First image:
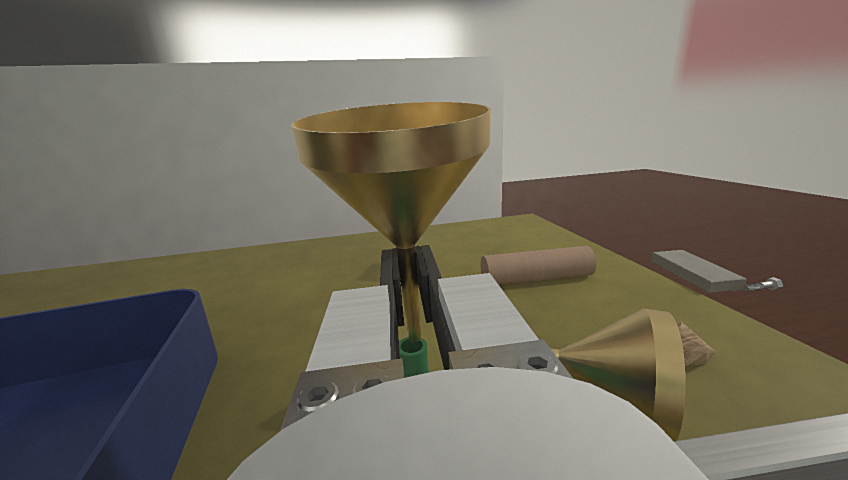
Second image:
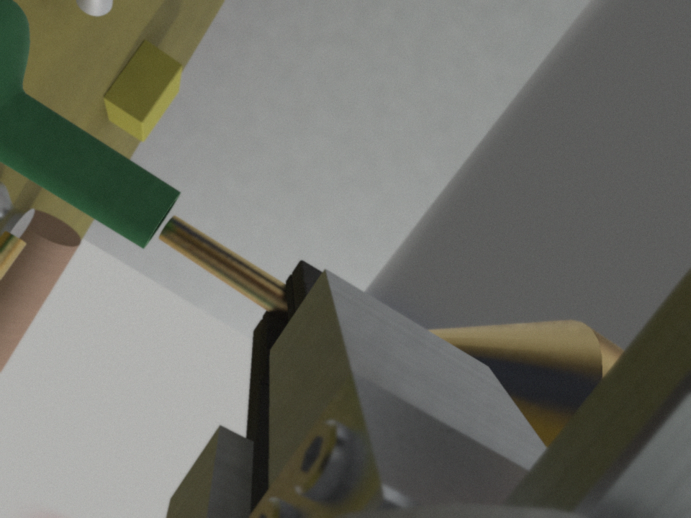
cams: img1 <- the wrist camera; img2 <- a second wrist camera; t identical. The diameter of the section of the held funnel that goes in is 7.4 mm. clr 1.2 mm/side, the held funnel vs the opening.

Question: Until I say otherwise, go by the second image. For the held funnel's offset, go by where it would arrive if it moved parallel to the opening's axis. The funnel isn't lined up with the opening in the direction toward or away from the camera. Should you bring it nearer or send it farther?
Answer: Nearer
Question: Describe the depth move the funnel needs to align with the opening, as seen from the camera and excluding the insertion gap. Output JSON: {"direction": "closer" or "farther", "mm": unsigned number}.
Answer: {"direction": "closer", "mm": 4}
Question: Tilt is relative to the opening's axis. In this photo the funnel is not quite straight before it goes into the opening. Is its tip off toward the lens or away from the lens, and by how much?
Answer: Away from the lens, 8°
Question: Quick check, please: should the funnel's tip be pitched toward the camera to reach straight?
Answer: Yes
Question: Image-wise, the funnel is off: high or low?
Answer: Low
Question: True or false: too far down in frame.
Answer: True
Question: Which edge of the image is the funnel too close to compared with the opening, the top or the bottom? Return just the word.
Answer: bottom
